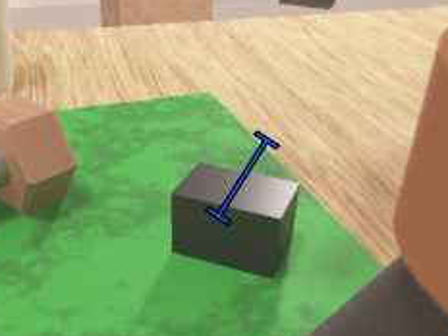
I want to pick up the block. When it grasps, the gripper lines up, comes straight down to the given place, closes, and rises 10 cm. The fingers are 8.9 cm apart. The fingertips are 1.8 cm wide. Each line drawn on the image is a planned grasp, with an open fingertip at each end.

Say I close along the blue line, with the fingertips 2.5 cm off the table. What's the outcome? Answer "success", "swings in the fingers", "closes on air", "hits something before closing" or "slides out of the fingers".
hits something before closing
